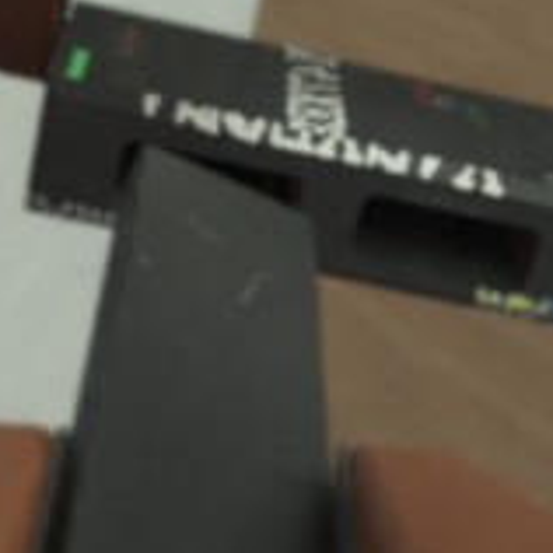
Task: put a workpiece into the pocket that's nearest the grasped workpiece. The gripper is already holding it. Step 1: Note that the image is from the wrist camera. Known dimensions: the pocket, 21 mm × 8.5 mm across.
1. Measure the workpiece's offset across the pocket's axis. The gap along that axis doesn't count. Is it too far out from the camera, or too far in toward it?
Too far in toward the camera, 5.0 mm.
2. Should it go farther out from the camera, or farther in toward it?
Farther out from the camera, 5.0 mm.
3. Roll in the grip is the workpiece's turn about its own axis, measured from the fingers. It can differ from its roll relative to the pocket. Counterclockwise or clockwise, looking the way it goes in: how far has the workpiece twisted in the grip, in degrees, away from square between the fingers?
clockwise, 22.2 degrees
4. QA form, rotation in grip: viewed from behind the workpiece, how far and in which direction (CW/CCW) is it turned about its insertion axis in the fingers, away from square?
22.2° CW
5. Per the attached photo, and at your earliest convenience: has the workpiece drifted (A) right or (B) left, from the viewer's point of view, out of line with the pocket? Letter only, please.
A
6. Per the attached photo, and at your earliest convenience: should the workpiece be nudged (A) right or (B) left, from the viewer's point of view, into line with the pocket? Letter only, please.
B
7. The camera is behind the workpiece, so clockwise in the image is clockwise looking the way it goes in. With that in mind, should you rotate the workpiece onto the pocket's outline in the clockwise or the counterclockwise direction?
Rotate it in the counterclockwise direction.
